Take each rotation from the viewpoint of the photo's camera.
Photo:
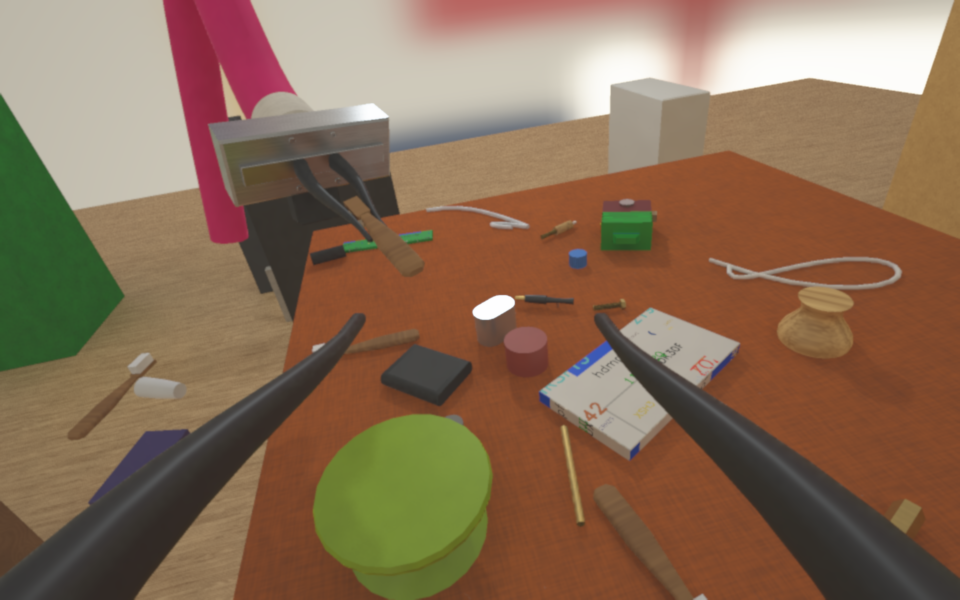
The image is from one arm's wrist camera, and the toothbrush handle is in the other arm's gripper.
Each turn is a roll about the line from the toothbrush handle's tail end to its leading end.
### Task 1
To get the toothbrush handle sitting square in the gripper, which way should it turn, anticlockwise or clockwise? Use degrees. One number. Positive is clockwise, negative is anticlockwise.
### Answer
13

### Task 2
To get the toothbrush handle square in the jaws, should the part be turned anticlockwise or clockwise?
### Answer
clockwise

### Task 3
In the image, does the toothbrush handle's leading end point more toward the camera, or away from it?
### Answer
toward
